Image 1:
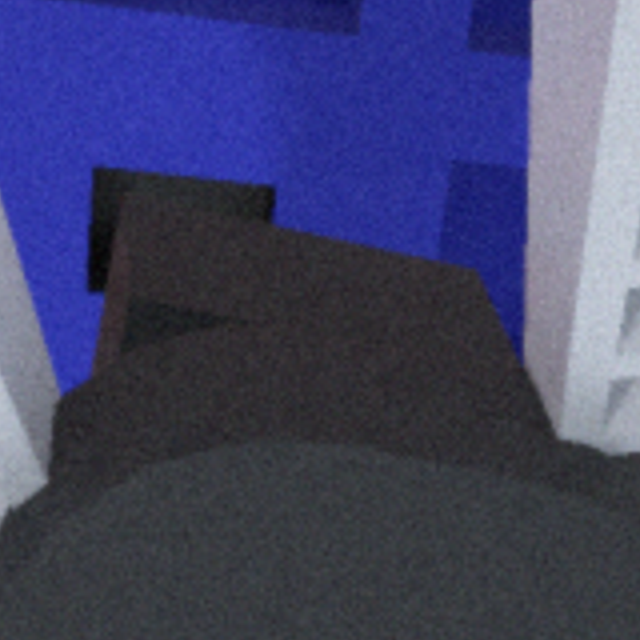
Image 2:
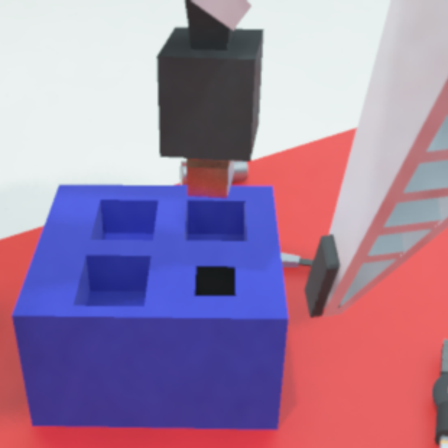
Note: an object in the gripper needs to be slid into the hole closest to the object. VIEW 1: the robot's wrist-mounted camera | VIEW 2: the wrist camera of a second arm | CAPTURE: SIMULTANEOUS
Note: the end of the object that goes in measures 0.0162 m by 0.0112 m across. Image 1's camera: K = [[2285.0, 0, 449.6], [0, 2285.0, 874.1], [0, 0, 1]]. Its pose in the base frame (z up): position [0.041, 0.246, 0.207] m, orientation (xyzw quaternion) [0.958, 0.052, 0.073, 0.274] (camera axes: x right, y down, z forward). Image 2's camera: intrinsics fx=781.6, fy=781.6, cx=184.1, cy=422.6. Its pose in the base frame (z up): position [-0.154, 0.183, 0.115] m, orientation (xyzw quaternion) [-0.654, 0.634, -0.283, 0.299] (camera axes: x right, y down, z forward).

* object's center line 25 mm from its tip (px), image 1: (282, 432)
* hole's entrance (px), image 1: (180, 239)

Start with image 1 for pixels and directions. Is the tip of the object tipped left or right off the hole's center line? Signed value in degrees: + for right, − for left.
-1
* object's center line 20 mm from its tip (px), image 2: (211, 113)
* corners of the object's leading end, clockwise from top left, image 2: (195, 174), (232, 176), (226, 198), (188, 196)
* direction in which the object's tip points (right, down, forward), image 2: [0.01, 0.77, 0.64]
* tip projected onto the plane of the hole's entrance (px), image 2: (209, 269)

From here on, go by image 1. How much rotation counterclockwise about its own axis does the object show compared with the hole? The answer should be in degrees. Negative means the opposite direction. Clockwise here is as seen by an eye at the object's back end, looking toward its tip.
-7

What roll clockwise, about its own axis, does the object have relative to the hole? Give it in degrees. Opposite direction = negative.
7
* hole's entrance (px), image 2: (215, 280)
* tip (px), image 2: (210, 186)
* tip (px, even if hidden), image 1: (260, 322)
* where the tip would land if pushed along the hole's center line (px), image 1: (248, 228)

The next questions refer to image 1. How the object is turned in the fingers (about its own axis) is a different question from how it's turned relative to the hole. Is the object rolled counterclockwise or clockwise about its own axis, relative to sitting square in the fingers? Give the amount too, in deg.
20° clockwise
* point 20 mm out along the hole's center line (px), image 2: (216, 218)
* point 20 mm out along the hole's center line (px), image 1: (183, 308)

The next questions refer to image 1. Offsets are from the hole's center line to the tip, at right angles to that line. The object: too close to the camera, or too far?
Too close
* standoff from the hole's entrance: 26.8 mm
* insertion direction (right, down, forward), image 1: [-0.11, -0.53, 0.84]

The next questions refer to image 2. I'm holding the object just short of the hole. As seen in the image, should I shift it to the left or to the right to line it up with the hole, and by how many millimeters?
To the right, 1.8 mm

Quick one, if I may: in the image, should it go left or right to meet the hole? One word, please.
right
